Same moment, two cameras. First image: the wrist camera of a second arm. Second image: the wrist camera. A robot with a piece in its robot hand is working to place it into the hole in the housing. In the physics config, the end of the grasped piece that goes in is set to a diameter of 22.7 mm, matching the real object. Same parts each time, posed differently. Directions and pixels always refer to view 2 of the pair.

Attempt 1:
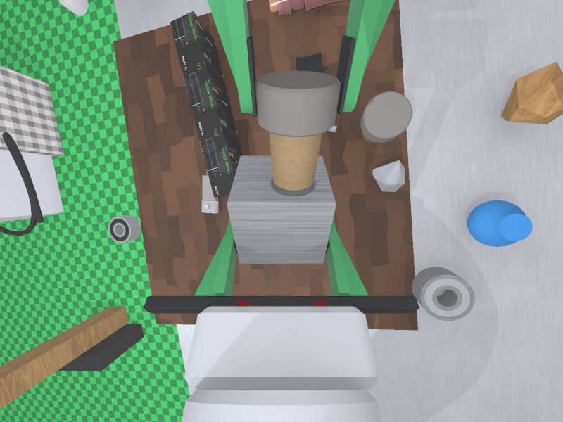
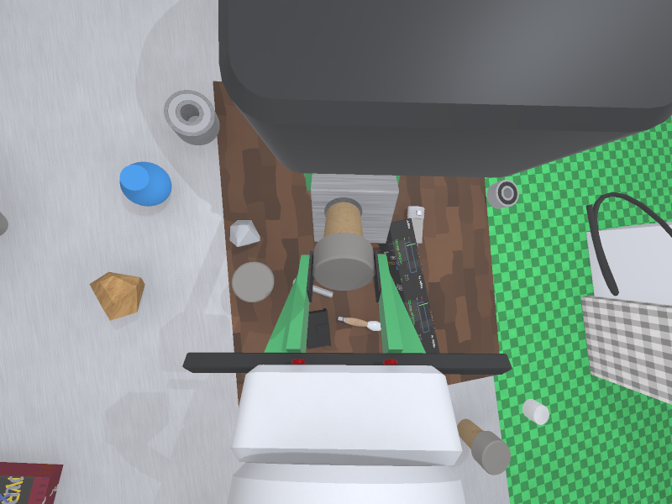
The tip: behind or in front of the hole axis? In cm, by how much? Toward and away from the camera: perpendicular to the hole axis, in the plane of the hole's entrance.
0.00 cm
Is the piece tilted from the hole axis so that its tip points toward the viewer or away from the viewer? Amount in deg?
0°
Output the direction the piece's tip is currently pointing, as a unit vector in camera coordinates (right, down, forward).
[0.01, -0.79, 0.62]
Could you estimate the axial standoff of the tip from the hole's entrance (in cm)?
0.26 cm

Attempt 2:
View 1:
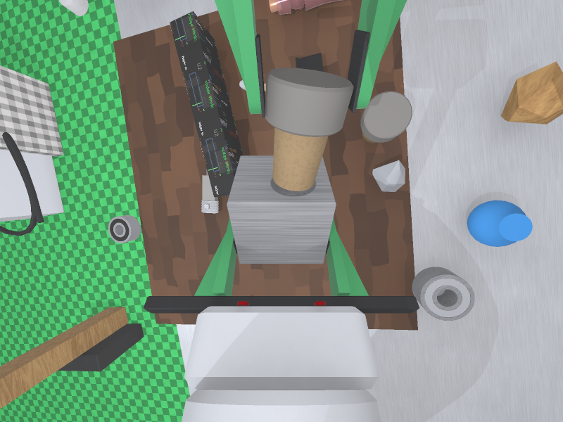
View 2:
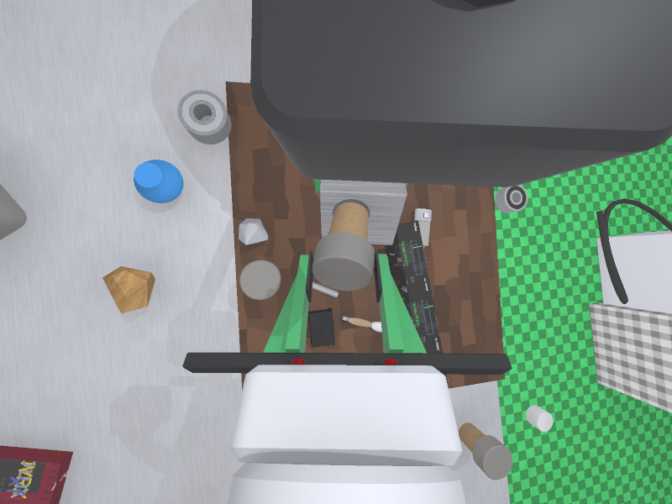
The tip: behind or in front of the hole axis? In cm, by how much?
in front, 0.21 cm
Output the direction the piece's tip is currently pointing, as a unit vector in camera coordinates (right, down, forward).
[0.15, -0.78, 0.61]
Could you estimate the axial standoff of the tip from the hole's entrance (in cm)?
0.38 cm

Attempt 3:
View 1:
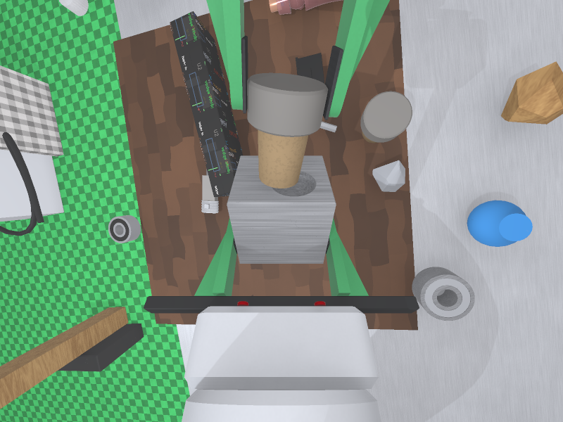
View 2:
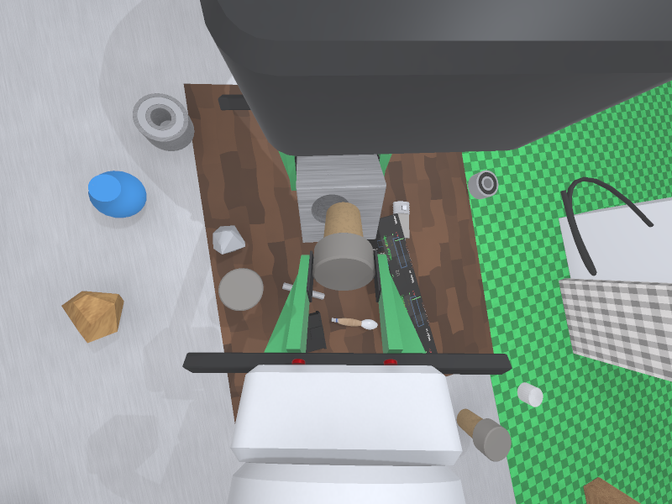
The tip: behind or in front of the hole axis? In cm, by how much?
behind, 0.44 cm
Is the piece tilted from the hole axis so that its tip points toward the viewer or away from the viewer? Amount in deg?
0°
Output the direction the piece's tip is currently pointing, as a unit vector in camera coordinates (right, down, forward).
[0.01, -0.79, 0.62]
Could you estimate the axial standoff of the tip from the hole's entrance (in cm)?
0.11 cm

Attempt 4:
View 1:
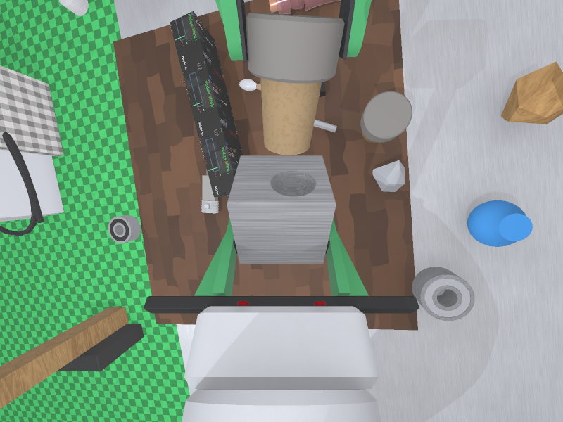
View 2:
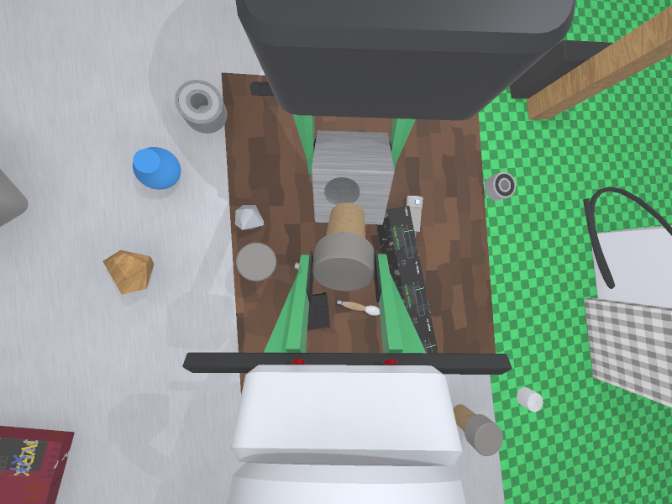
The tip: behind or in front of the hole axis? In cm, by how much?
behind, 0.16 cm
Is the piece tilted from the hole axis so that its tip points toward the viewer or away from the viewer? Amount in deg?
away, 1°
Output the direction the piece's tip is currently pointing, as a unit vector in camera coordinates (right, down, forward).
[0.08, -0.78, 0.63]
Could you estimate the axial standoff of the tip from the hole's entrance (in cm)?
2.01 cm

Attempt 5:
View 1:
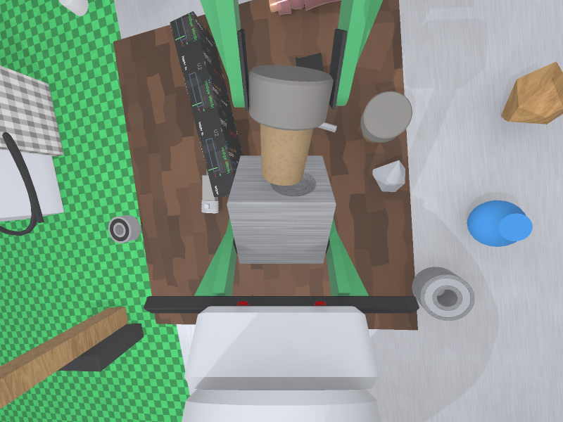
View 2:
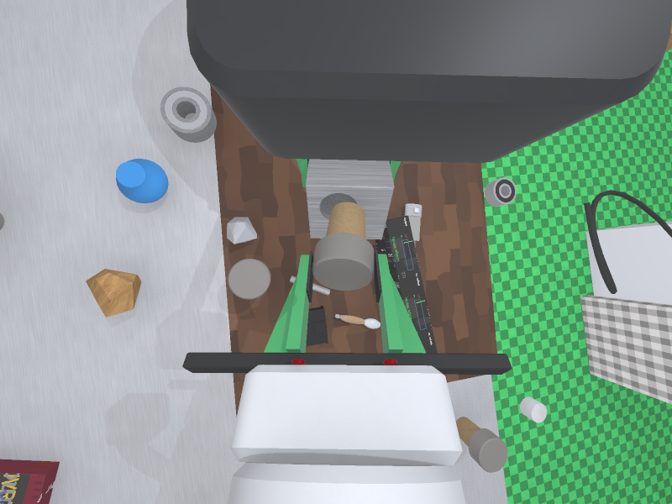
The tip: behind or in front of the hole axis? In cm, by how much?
behind, 0.15 cm
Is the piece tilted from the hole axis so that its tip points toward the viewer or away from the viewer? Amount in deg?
0°
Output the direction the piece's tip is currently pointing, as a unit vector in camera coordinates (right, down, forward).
[0.09, -0.79, 0.61]
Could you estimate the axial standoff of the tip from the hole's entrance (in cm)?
0.44 cm

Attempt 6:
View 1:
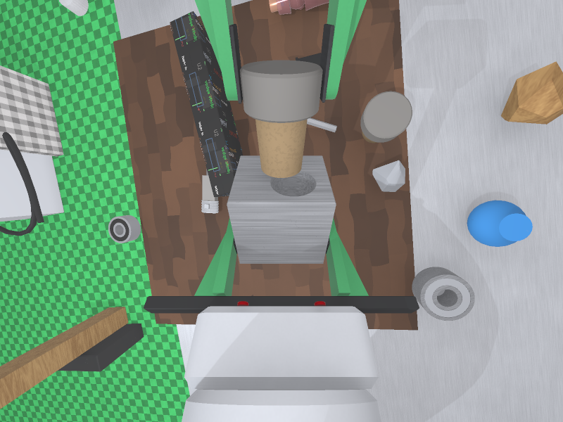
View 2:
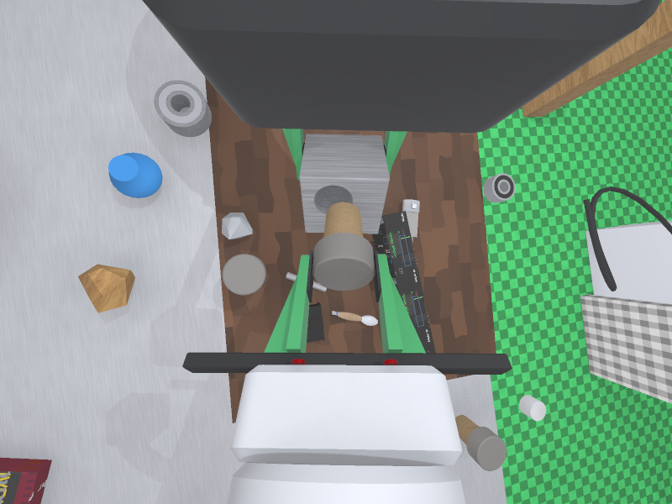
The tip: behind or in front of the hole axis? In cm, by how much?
behind, 0.62 cm
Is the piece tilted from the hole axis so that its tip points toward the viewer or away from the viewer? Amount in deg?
0°
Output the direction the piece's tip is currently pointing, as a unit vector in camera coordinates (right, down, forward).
[0.01, -0.79, 0.62]
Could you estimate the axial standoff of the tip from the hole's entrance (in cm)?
0.55 cm
